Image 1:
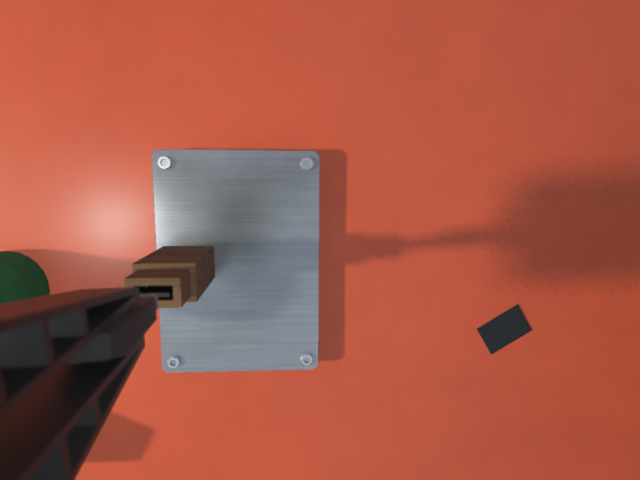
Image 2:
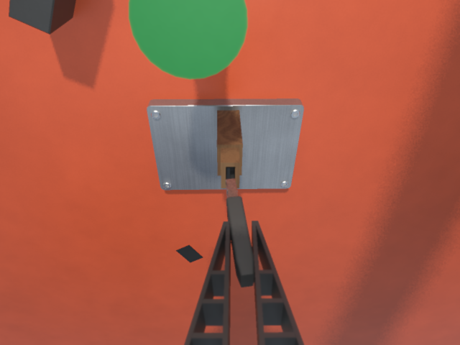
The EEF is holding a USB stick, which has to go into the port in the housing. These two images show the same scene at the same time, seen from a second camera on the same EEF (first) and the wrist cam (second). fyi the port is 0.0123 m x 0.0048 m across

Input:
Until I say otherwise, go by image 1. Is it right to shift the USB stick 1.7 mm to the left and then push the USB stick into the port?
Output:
Not yet. That move goes the wrong way. Swing the USB stick's rear end 7° to the left and 6° toward the bottom of the picture, pivoting on its tip. Roll it 2° clockwise, as seen from its rear end. Shift the USB stick 1.7 mm to the right. Then push it straight in.
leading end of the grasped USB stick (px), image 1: [136, 302]
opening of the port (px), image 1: [153, 293]
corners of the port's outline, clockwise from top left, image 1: [132, 285], [172, 285], [173, 300], [133, 300]
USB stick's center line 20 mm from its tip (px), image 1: [119, 317]
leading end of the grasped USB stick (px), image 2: [230, 186]
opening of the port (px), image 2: [230, 176]
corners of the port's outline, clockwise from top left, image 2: [225, 166], [235, 166], [234, 184], [225, 184]
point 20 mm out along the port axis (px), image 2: [231, 203]
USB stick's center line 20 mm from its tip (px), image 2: [236, 220]
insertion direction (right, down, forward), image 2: [-0.03, -0.63, 0.77]
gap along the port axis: 10.2 mm
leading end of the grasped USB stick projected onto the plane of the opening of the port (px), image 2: [230, 173]
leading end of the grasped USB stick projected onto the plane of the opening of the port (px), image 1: [147, 293]
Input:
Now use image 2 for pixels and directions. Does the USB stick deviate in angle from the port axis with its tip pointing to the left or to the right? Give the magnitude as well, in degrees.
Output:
6° left
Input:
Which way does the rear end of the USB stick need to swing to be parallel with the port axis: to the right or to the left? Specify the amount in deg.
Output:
6° left
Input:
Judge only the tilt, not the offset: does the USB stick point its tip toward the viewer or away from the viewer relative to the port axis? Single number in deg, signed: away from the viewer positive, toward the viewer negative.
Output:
-7
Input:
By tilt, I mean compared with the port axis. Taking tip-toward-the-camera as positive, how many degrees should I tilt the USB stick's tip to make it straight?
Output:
-7 degrees
